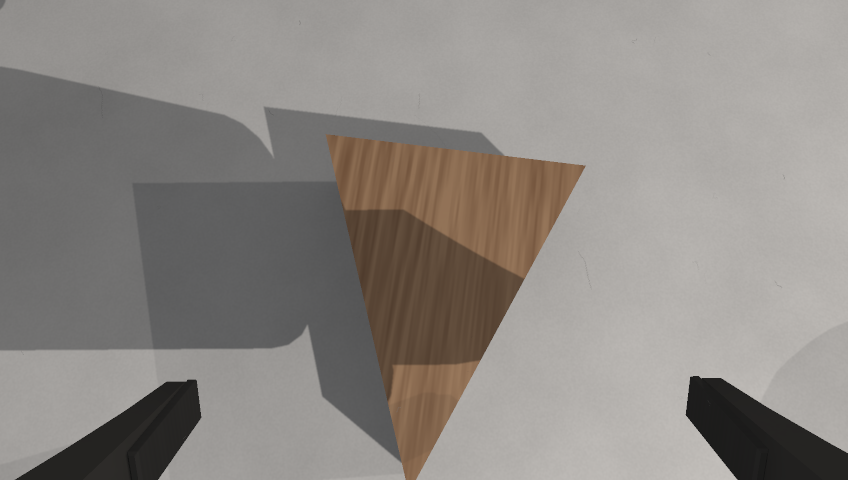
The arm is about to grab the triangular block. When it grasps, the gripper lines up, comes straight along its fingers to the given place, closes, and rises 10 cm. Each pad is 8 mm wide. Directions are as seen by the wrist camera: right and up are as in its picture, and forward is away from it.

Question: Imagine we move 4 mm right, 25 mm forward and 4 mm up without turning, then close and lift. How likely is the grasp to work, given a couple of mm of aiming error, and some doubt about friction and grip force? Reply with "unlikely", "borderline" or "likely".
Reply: borderline

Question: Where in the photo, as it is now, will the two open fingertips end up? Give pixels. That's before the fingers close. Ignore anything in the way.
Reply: (263, 351) and (654, 349)

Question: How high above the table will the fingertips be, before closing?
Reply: 31 mm
